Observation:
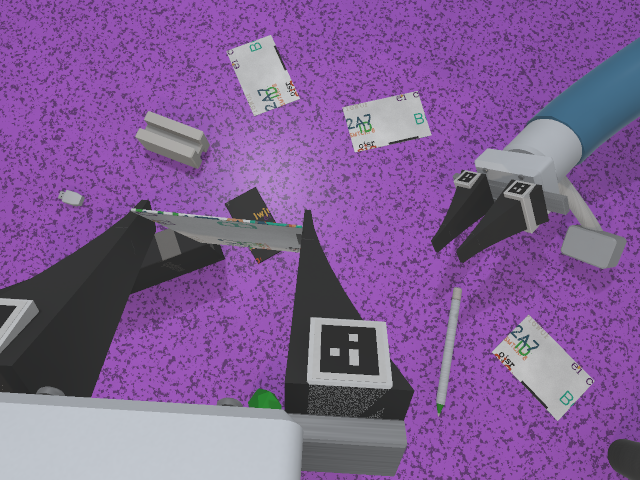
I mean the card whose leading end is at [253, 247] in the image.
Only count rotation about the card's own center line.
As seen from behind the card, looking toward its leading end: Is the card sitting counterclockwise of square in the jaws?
no
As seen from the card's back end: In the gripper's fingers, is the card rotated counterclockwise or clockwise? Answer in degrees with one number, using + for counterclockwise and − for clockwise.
-2
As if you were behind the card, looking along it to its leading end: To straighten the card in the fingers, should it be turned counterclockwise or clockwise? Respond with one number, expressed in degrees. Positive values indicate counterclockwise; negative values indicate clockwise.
2
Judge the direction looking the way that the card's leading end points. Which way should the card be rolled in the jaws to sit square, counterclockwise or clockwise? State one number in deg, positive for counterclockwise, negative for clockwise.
2
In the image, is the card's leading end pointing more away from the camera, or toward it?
away
